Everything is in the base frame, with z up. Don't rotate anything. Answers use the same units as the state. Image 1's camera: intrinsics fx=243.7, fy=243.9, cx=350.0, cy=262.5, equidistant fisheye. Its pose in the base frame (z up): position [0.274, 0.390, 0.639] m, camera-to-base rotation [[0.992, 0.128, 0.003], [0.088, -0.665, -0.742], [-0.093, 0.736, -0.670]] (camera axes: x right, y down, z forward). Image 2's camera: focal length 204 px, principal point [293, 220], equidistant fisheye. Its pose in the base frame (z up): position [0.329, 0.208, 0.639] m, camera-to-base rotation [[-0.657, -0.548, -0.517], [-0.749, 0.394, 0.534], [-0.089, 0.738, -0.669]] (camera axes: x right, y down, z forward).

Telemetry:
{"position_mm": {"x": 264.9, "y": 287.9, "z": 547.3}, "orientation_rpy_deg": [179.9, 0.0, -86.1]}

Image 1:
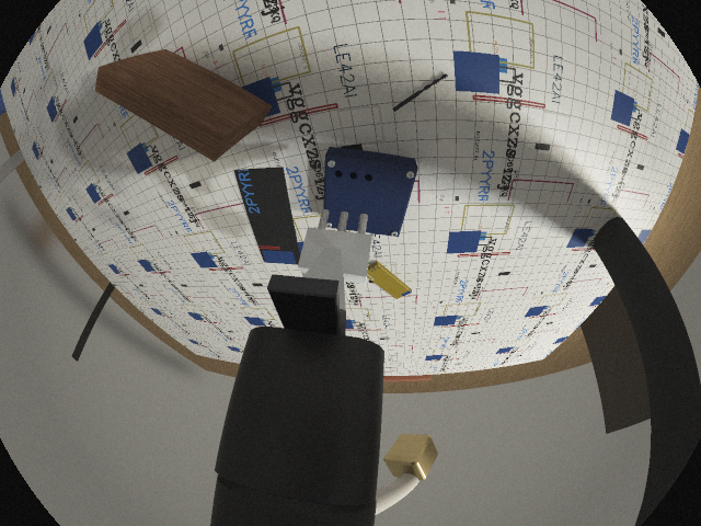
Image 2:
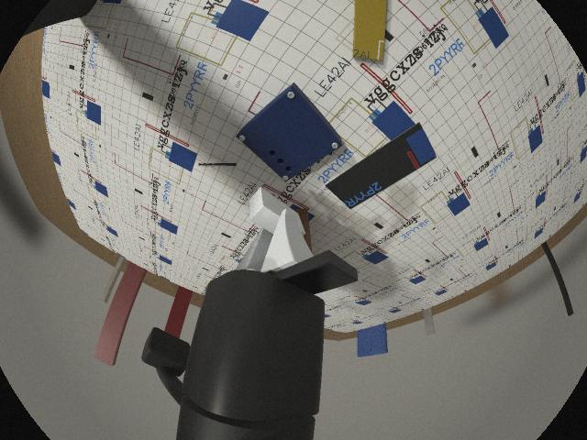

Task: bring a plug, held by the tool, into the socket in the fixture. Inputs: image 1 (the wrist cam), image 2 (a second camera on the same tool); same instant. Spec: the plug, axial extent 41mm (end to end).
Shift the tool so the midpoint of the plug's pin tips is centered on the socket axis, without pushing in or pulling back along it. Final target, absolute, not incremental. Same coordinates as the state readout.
{"x": 265.7, "y": 287.5, "z": 547.3}
